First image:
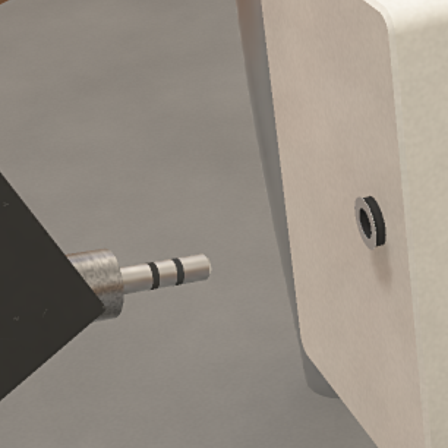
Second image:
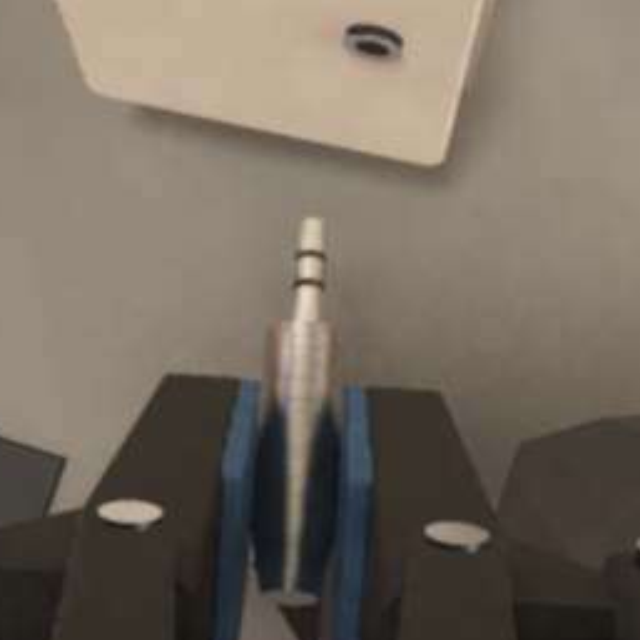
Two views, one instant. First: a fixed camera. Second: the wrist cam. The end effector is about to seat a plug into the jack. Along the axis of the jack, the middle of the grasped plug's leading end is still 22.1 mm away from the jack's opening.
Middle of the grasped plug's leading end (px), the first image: (207, 266)
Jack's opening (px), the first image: (365, 223)
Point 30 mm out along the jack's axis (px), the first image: (152, 281)
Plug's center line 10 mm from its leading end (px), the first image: (137, 278)
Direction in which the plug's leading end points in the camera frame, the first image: [0.84, -0.09, 0.54]
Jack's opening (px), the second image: (372, 48)
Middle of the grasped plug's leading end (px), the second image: (313, 222)
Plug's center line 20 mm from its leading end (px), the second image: (302, 388)
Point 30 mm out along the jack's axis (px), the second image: (316, 290)
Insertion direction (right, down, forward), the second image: [0.22, -0.91, 0.34]
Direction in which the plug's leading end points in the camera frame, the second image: [0.06, -0.85, 0.52]
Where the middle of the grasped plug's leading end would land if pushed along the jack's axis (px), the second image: (354, 48)
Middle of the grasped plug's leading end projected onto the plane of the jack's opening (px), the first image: (360, 224)
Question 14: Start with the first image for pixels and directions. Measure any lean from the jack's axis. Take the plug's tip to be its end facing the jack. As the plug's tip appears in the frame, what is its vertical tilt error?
Tip tilted down
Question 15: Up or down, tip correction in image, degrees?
Up 5°
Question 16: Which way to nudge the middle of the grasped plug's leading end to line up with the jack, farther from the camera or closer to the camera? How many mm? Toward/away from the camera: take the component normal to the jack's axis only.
2 mm closer
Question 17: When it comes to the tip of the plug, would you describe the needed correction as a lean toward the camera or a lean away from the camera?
Toward
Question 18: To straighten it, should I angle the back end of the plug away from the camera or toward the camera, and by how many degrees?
Away from the camera, 13 degrees
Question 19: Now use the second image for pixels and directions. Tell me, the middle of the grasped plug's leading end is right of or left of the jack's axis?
Left
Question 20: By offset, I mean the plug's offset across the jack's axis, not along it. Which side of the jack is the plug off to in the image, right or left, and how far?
Left, 2 mm
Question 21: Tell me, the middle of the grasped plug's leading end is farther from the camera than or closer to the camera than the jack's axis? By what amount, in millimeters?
1 mm farther
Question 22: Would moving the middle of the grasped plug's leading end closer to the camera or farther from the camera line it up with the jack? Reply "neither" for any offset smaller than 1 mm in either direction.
Closer
